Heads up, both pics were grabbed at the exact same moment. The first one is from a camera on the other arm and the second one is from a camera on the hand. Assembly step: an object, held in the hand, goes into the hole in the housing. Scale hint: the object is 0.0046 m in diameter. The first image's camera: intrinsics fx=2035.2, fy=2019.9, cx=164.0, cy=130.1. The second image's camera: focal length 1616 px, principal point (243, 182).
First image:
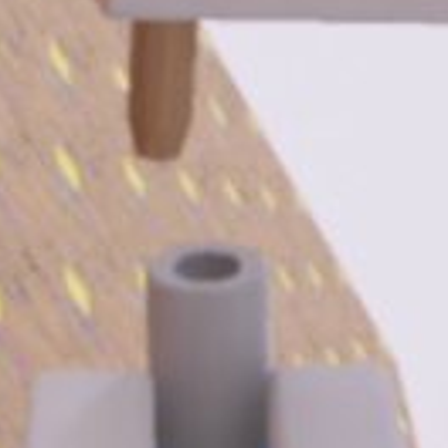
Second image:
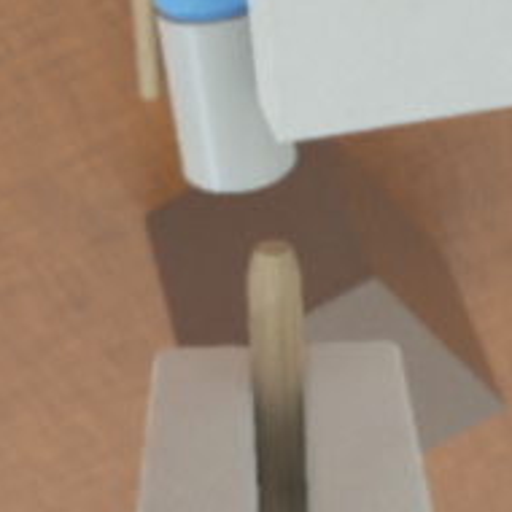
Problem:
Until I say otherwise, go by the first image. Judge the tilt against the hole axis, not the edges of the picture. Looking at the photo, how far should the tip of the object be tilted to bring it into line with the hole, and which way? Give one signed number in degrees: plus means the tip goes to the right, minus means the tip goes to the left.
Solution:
5°
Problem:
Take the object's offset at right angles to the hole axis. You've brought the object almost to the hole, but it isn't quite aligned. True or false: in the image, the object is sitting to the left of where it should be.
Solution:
True
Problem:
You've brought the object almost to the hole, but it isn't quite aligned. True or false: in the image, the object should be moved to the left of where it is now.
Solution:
False
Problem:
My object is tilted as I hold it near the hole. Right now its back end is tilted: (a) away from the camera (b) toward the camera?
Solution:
a
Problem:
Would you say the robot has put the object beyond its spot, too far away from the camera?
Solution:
No
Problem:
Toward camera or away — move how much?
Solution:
2 mm away from the camera.
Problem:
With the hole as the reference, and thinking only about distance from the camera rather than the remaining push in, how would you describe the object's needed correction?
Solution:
Further from the camera
